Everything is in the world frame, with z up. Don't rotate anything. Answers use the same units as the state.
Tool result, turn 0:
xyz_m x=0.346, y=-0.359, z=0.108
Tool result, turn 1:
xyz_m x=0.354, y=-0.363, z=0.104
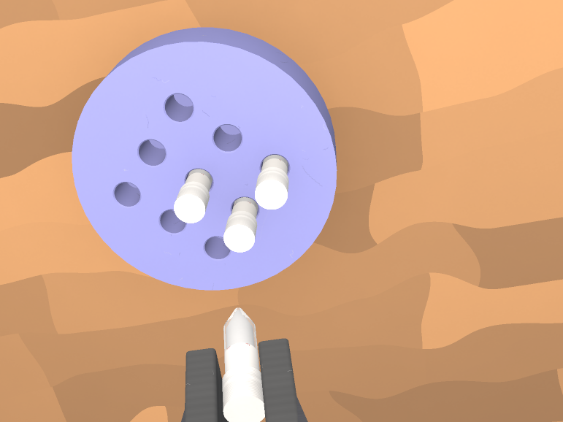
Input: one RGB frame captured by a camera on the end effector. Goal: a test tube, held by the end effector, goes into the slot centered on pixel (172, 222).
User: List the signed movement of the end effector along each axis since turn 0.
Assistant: x=0.008, y=-0.004, z=-0.004
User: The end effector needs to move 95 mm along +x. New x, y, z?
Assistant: x=0.449, y=-0.363, z=0.104
